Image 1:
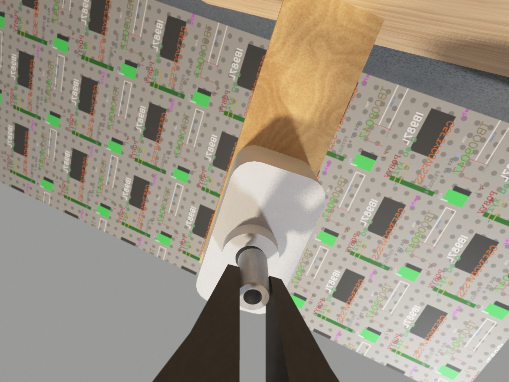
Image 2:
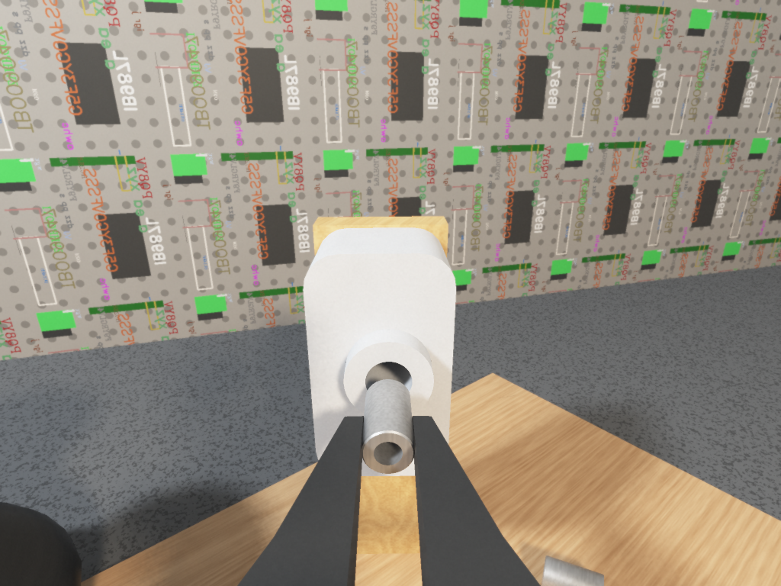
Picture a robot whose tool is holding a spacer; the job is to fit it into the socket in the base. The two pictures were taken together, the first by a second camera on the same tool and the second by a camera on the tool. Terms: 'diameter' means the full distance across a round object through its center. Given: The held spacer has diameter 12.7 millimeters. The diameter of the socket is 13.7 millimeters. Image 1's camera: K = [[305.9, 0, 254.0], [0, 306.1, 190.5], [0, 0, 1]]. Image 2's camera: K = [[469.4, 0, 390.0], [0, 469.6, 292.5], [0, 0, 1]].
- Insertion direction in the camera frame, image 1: [-0.01, -0.36, 0.93]
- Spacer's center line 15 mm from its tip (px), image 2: (388, 432)
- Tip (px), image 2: (387, 398)
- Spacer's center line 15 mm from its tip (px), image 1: (252, 283)
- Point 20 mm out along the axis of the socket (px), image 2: (389, 425)
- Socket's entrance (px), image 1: (250, 258)
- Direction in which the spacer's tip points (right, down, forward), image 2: [-0.01, -0.36, 0.93]
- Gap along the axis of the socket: 5 mm
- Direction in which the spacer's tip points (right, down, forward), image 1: [-0.01, -0.36, 0.93]
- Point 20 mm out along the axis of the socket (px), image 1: (250, 288)
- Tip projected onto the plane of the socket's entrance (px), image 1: (252, 254)
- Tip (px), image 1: (252, 261)
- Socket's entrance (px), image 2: (388, 382)
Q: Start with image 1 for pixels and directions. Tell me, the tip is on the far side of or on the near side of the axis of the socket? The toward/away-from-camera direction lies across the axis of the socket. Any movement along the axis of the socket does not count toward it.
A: Near side
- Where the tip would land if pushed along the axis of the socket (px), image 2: (387, 389)
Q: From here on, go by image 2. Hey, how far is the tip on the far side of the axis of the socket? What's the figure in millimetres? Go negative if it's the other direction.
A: 2
